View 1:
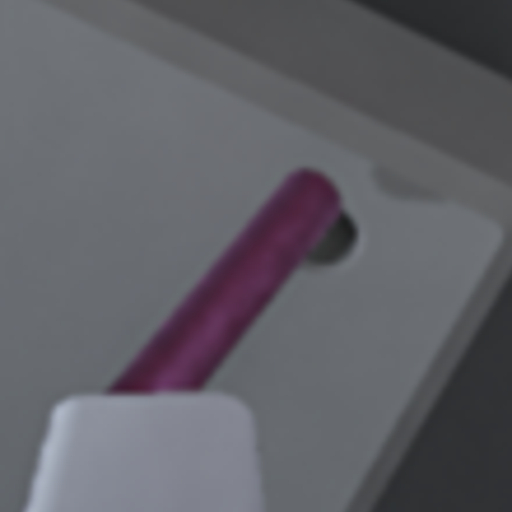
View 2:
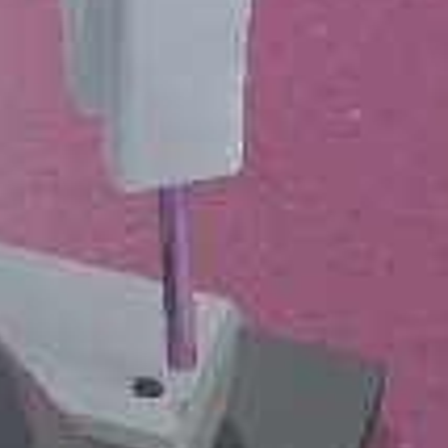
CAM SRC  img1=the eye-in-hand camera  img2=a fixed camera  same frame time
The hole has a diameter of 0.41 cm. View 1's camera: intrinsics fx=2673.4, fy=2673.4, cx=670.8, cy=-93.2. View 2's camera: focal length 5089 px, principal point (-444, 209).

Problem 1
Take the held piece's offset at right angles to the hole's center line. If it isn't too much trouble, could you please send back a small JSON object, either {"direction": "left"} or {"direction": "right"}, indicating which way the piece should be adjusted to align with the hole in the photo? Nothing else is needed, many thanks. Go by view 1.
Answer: {"direction": "right"}
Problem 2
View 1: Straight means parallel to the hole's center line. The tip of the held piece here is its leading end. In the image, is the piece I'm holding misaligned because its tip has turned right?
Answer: Yes
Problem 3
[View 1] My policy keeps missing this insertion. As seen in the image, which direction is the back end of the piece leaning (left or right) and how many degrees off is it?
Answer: Left, 16 degrees
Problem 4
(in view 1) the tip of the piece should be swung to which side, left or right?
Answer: left
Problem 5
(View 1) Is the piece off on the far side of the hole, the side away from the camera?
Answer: No
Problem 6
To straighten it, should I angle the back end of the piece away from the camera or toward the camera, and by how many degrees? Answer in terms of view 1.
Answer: Toward the camera, 10 degrees
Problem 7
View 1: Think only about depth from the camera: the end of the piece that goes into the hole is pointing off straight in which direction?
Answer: Toward the camera
